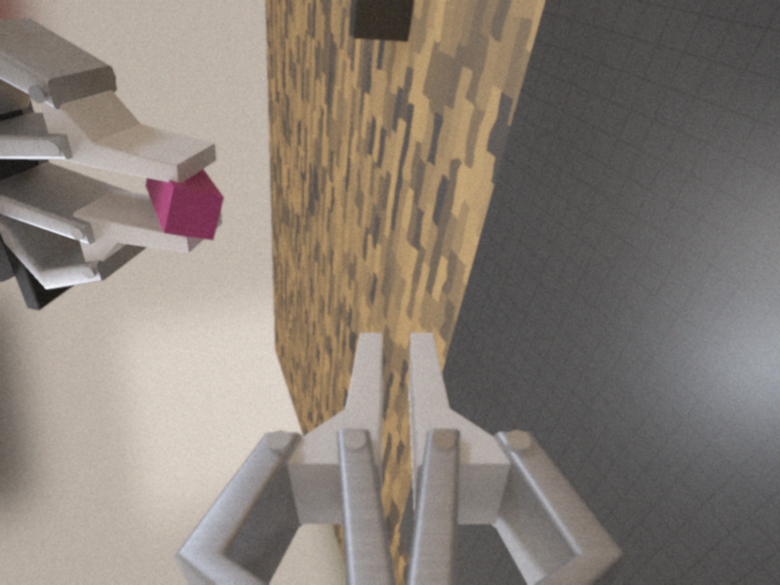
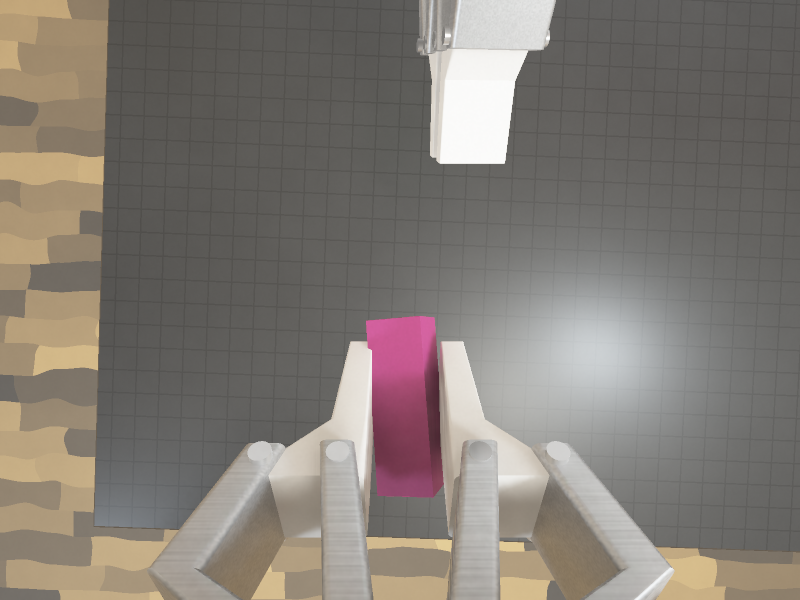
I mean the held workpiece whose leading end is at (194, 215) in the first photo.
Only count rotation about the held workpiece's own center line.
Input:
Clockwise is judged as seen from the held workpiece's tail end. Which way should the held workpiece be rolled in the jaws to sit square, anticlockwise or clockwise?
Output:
clockwise
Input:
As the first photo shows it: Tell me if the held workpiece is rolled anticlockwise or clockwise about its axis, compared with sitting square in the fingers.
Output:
clockwise
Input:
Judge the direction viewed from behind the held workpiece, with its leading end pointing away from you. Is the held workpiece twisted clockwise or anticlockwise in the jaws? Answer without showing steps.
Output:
anticlockwise
